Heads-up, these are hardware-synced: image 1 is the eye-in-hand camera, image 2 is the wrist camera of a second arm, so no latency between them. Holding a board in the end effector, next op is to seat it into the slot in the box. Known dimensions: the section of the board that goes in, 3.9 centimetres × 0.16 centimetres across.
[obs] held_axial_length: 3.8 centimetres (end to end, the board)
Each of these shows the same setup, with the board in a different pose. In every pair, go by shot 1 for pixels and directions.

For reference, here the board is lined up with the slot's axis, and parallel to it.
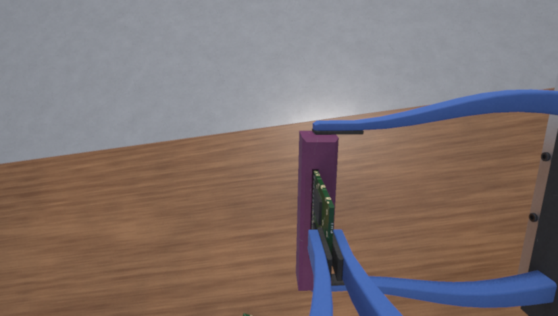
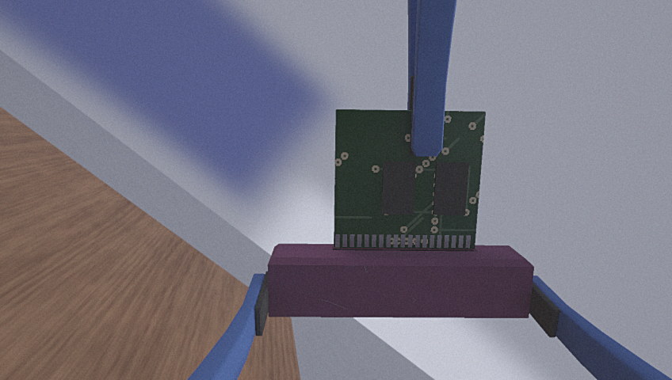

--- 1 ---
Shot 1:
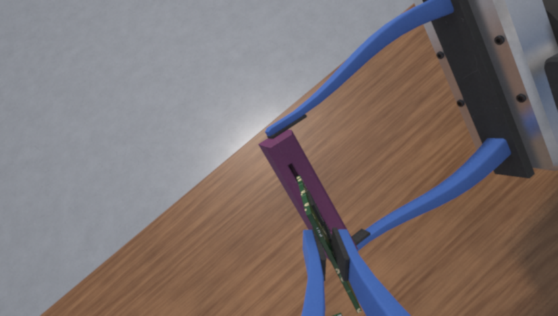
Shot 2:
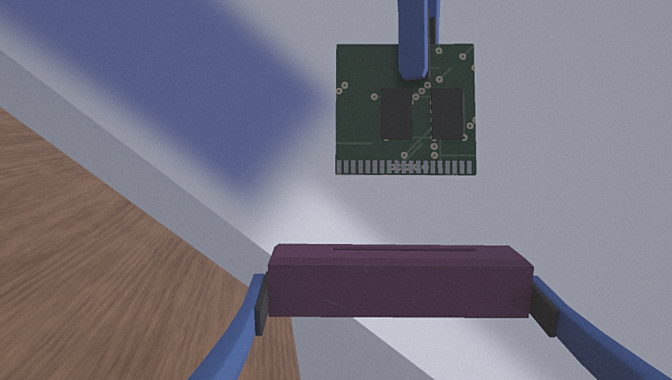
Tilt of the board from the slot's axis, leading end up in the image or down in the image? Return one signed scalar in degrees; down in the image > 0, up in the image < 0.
-8
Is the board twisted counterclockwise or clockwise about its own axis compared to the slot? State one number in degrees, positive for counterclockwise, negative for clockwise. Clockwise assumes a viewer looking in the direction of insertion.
-3
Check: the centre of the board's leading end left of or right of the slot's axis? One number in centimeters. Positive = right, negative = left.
-0.40
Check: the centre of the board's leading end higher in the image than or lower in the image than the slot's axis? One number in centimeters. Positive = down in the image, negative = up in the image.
0.20
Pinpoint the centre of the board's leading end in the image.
[318, 215]
